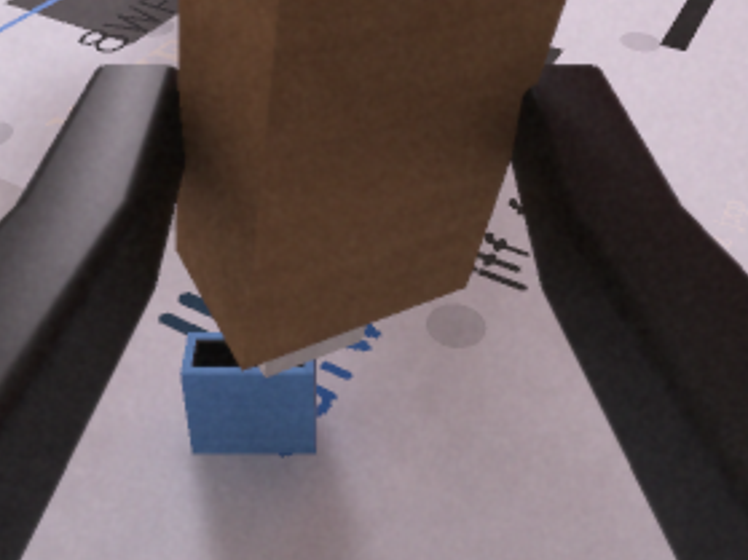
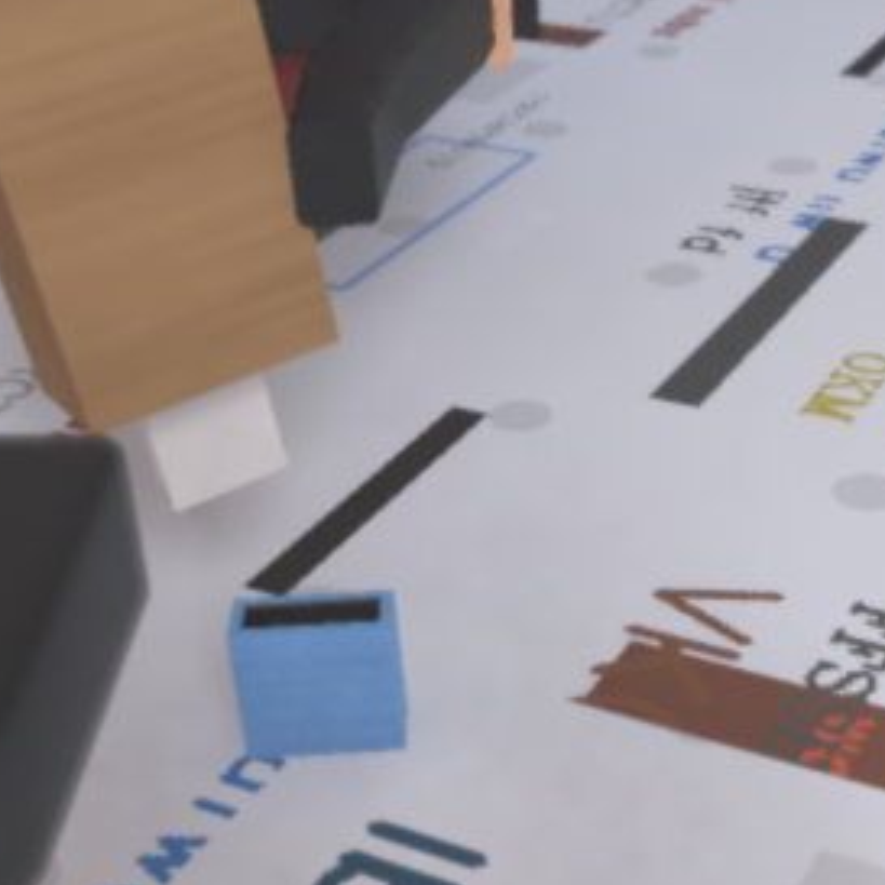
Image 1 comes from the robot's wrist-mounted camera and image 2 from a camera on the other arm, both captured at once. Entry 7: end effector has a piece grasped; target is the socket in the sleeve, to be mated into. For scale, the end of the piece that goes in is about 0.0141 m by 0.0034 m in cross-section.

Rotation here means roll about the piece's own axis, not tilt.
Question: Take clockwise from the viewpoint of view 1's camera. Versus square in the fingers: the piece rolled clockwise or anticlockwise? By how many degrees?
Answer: 29.8 degrees anticlockwise

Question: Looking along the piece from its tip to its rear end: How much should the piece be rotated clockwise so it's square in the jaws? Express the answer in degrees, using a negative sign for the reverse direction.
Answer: -29.8

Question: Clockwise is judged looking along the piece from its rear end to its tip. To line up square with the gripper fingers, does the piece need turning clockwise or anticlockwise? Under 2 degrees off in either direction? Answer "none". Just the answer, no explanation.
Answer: clockwise

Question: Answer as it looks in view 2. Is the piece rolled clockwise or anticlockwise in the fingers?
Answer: anticlockwise
